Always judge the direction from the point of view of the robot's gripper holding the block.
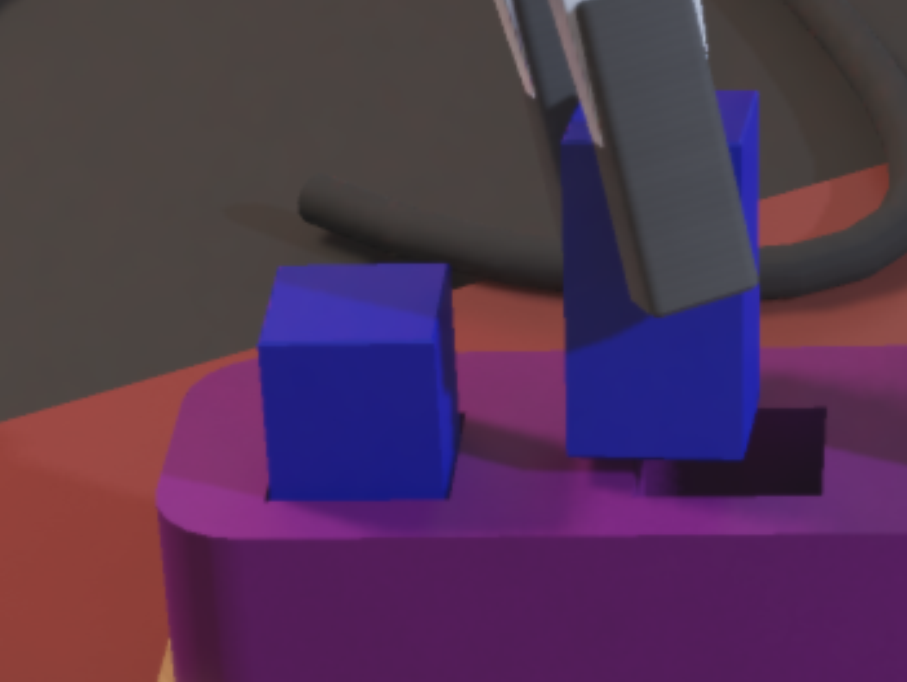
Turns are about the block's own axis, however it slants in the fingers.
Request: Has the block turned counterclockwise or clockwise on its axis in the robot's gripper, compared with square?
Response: clockwise
